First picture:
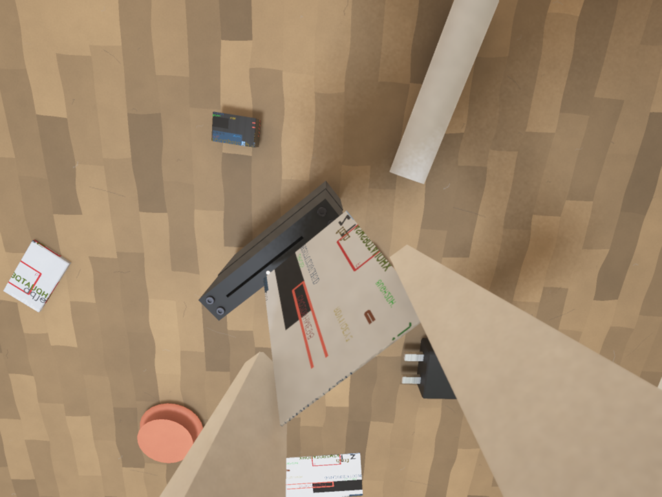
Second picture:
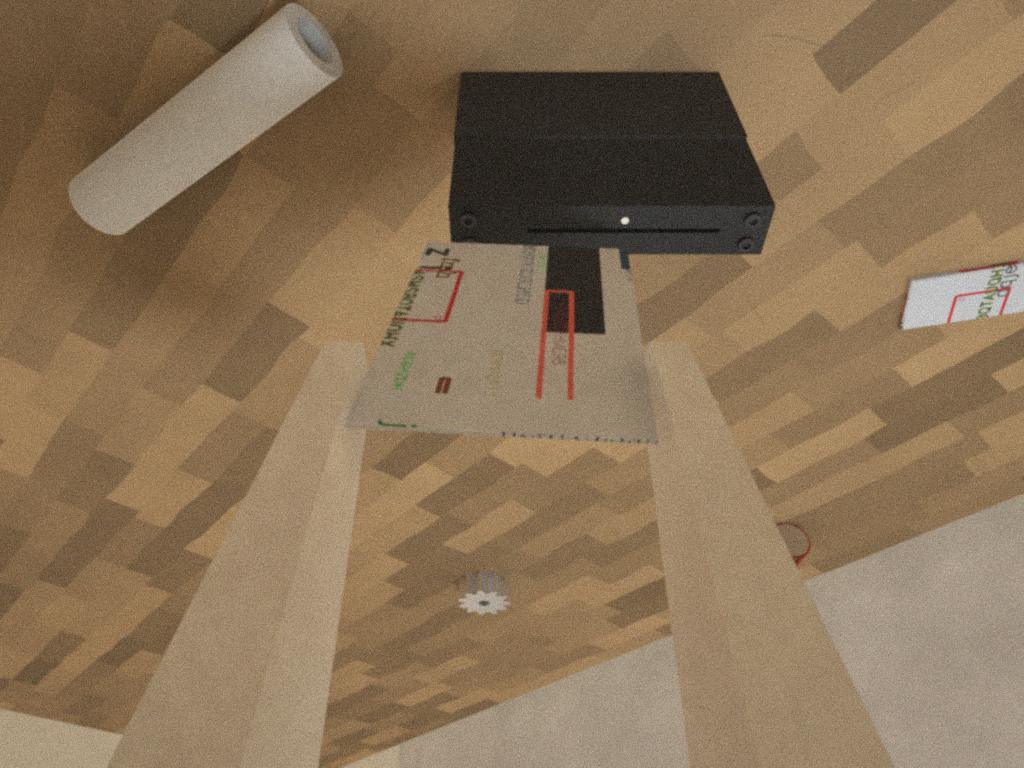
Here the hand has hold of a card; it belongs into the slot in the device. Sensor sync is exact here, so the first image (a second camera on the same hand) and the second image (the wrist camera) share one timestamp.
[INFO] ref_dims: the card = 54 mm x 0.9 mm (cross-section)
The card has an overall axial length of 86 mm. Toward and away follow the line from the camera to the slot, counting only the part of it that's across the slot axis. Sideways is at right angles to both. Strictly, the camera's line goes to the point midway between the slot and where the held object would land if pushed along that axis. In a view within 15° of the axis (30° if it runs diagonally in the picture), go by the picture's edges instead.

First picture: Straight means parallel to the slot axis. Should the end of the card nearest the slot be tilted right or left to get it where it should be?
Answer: right
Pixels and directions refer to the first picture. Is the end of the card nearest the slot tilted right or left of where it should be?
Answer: left
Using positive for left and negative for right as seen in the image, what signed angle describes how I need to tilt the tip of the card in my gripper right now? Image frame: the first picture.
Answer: -15°
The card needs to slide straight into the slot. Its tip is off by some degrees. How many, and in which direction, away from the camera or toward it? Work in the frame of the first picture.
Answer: 4 degrees, toward the camera.
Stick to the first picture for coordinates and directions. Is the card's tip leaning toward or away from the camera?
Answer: It's leaning toward the camera.
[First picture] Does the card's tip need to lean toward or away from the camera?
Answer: It needs to lean away from the camera.
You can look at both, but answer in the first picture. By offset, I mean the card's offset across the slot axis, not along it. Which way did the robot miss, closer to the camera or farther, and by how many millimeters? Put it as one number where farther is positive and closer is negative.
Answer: -23 mm
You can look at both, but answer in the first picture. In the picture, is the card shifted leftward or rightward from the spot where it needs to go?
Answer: It's shifted rightward.
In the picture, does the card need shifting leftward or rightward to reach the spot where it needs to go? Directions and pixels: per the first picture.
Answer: It needs shifting leftward.
